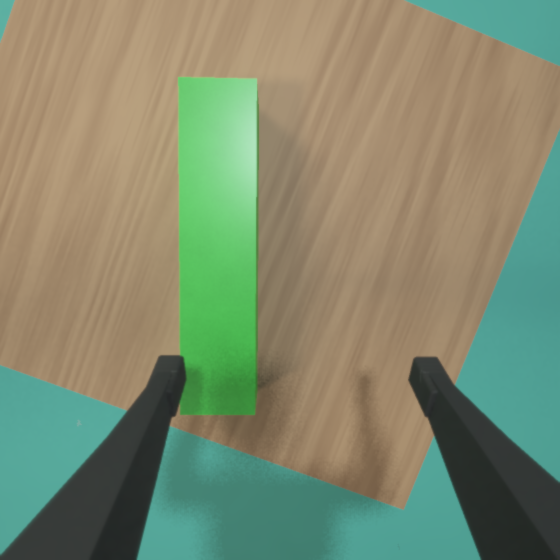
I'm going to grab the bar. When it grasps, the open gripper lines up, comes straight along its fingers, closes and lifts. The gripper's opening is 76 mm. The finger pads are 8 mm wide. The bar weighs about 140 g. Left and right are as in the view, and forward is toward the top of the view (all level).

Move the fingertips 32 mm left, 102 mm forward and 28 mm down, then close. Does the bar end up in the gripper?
No.

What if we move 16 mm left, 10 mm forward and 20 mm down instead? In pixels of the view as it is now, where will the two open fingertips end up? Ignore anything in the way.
(155, 327) and (351, 328)

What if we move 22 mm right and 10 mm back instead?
(250, 397) and (471, 398)

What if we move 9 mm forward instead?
(185, 340) and (410, 341)

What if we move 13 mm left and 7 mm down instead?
(152, 362) and (365, 363)

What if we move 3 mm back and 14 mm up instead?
(175, 389) and (427, 390)

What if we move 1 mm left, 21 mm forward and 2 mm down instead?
(181, 304) and (405, 306)
